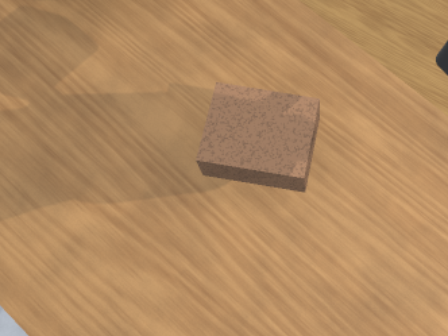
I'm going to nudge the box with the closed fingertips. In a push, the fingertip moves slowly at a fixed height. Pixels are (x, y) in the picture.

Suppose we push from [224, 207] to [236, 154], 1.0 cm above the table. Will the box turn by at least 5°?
Yes.
